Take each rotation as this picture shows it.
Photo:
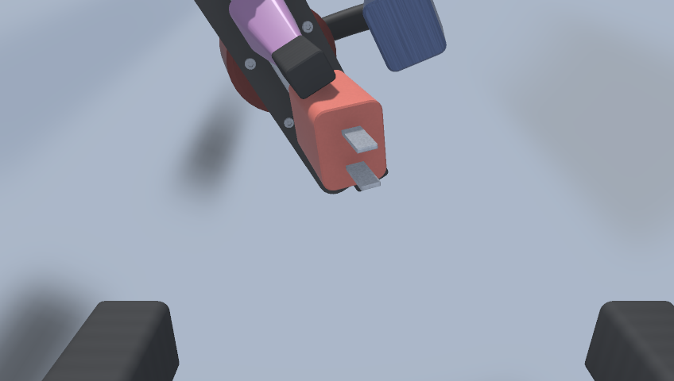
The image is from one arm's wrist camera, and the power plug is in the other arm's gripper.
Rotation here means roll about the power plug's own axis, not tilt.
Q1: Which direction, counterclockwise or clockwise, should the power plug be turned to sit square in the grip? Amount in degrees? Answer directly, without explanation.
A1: Counterclockwise, 21 deg
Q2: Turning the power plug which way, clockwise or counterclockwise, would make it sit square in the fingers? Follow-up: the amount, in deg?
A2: Counterclockwise, 21 deg
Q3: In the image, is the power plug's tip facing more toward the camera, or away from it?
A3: Toward
